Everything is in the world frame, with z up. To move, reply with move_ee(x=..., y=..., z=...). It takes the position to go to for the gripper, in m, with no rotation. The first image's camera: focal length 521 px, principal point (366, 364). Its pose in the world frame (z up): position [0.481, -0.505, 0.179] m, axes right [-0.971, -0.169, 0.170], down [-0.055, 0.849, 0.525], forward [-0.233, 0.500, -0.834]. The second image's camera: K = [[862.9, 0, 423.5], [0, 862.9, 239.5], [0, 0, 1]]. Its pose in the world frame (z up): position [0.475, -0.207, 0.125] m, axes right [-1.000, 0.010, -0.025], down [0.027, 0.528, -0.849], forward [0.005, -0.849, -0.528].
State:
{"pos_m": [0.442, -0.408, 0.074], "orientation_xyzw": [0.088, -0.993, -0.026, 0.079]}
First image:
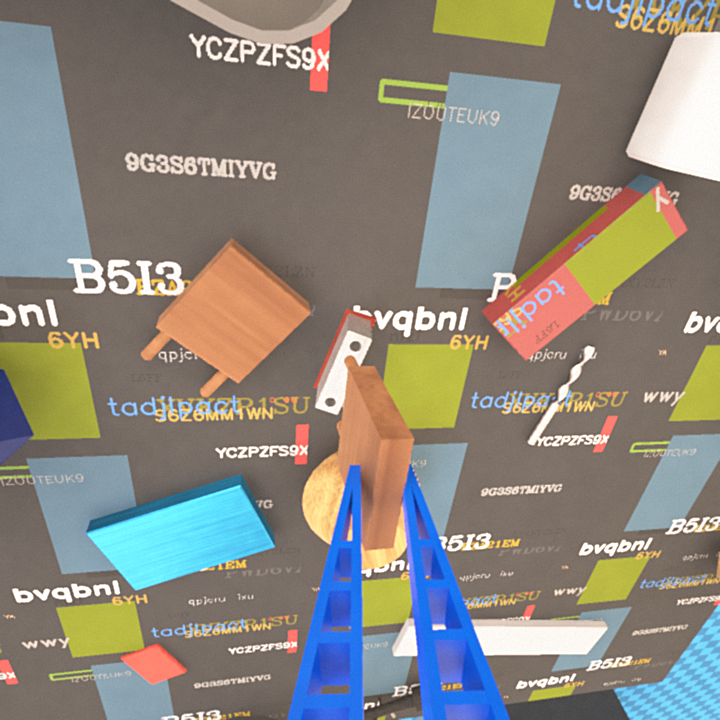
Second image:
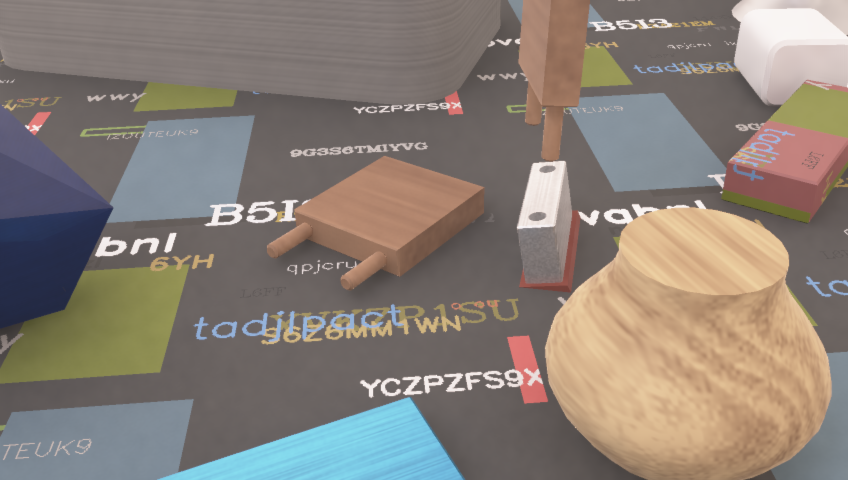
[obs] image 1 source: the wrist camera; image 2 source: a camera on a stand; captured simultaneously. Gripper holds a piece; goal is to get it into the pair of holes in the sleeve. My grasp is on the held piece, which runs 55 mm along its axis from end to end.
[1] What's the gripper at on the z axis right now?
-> 0.074
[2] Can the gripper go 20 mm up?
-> move_ee(x=0.442, y=-0.408, z=0.094)
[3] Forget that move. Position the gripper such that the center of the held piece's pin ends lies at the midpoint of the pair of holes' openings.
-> move_ee(x=0.441, y=-0.407, z=0.060)
